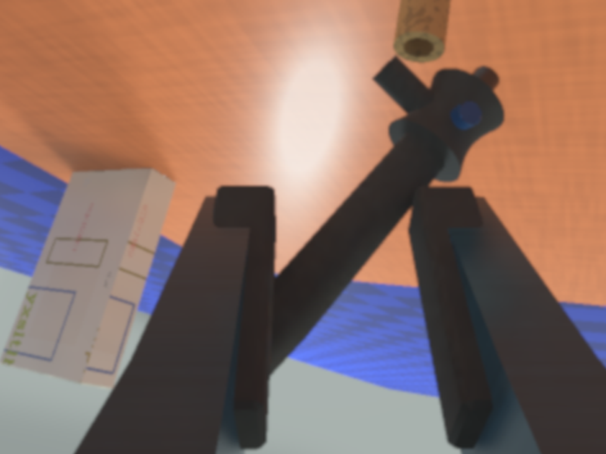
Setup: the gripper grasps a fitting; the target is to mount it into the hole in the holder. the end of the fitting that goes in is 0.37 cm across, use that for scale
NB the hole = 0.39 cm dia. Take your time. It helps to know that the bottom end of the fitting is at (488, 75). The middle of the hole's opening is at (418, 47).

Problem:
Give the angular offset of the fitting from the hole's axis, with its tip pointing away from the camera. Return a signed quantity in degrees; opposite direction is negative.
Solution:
6
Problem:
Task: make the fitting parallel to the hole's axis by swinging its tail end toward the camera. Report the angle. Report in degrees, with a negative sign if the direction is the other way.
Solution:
-6
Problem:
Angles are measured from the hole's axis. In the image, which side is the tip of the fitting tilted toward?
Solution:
Right
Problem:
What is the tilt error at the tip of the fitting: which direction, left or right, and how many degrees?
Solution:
Right, 29°
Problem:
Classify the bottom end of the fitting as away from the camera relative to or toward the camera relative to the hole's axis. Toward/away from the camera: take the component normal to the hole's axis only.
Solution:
Away
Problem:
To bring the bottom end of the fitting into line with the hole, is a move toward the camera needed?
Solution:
Yes
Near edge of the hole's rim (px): (418, 38)
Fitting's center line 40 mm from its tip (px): (285, 312)
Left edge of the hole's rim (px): (403, 46)
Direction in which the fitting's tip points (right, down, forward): [0.65, -0.70, 0.31]
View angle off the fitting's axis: 54°
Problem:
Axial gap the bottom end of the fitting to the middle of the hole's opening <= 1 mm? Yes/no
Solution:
Yes
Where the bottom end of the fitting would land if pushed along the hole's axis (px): (488, 69)
